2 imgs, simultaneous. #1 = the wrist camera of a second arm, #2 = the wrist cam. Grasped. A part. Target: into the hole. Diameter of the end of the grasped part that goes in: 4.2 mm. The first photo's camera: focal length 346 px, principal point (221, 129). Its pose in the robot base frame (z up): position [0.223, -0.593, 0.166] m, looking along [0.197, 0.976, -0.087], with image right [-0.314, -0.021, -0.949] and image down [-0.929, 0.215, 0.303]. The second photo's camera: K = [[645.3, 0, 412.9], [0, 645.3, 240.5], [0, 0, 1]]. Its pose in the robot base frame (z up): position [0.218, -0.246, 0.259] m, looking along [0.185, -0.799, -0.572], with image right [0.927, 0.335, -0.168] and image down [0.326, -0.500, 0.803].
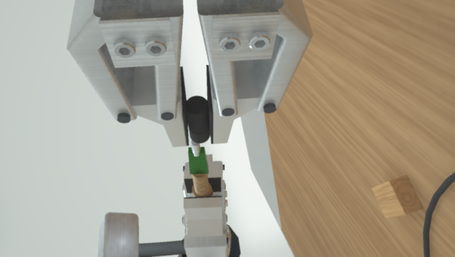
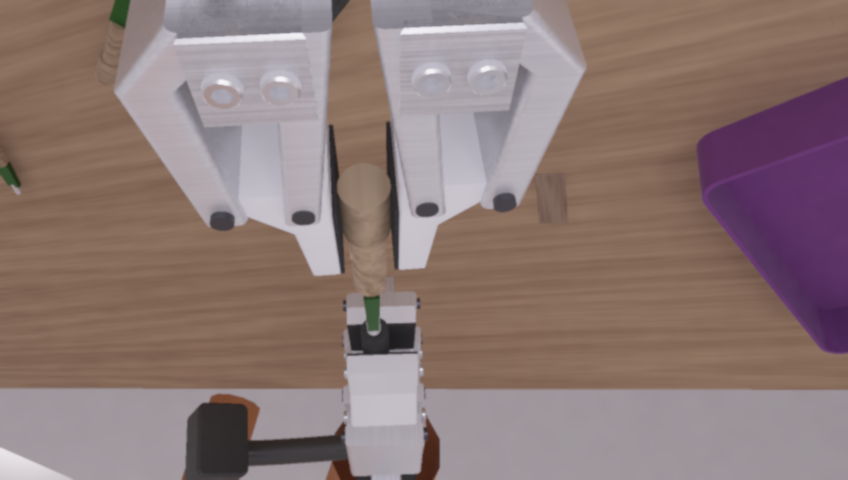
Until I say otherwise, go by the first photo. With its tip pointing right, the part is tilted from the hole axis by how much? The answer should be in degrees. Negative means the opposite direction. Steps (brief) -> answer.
Tip at (195, 142)
50 mm back along its center line: (200, 181)
If it were straight, that would be at (200, 181)
The difference has a component of 0.0 px right
At about 1.66 px/mm, that's 0.0 / 1.66 = 0.0 mm
Its rear end leans asin(0.0 / 50) = 0° that way
=> 0
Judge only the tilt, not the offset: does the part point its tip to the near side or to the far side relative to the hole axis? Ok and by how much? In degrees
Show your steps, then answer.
Tip at (195, 142)
50 mm back along its center line: (200, 181)
If it were straight, that would be at (200, 181)
The difference has a component of 0.0 px to the far side
At about 1.55 px/mm, that's 0.0 / 1.55 = 0.0 mm
Its rear end leans asin(0.0 / 50) = 0° that way
=> 0°
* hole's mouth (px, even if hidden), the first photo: (200, 134)
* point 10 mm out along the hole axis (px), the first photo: (201, 145)
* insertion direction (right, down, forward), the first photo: [0.00, -0.51, -0.86]
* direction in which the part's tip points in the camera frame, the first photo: [0.00, -0.51, -0.86]
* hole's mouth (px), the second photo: (374, 329)
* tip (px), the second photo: (373, 329)
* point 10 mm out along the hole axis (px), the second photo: (373, 317)
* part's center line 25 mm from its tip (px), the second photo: (371, 295)
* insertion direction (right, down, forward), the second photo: [-0.03, 0.51, 0.86]
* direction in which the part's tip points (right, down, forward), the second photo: [-0.03, 0.51, 0.86]
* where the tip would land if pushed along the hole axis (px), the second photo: (374, 337)
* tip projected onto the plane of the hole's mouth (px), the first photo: (194, 135)
